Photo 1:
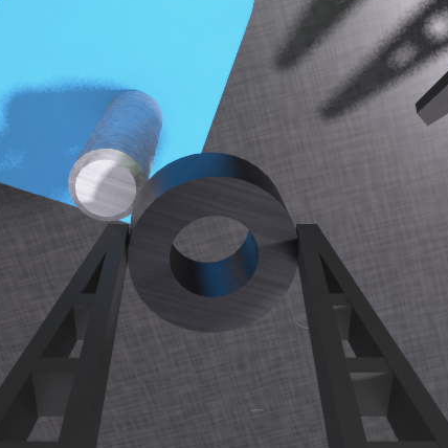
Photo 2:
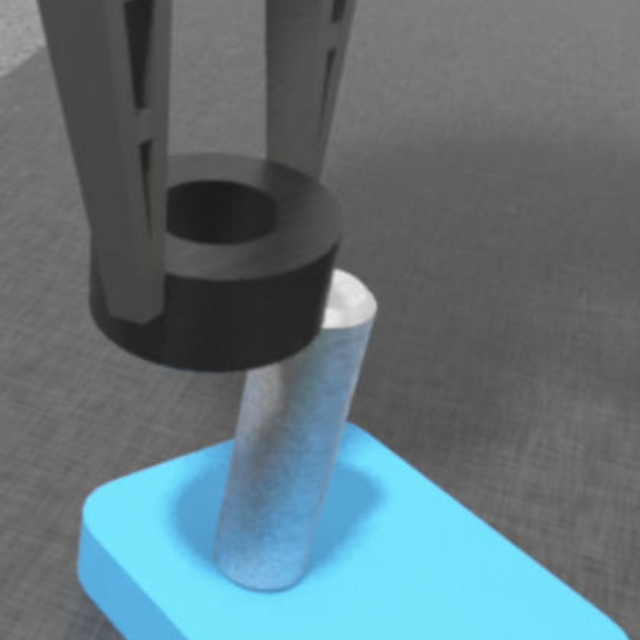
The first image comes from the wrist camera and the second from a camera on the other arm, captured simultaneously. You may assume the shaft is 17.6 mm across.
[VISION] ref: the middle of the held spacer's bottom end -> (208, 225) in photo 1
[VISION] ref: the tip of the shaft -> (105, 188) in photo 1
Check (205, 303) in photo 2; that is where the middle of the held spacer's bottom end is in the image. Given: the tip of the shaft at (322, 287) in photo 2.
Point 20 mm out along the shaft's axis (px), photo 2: (350, 167)

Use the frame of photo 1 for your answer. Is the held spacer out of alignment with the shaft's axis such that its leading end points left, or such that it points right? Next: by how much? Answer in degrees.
4.5° left

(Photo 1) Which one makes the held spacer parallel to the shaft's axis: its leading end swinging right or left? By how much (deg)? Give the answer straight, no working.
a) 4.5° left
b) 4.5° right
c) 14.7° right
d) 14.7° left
b
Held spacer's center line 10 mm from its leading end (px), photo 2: (212, 244)

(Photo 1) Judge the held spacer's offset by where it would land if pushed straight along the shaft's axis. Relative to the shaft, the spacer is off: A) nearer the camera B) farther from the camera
B

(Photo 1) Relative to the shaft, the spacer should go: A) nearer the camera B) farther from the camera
A
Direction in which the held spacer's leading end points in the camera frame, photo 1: [-0.08, -0.29, 0.95]
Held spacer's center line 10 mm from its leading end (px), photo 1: (212, 245)
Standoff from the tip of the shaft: 3.8 mm
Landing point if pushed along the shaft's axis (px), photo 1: (208, 218)
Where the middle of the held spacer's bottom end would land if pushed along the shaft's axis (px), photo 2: (201, 326)
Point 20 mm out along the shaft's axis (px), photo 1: (90, 225)

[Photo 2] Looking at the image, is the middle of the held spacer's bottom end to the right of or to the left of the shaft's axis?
Left

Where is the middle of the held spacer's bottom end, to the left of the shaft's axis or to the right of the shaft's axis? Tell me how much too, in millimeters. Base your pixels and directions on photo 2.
16.7 mm left
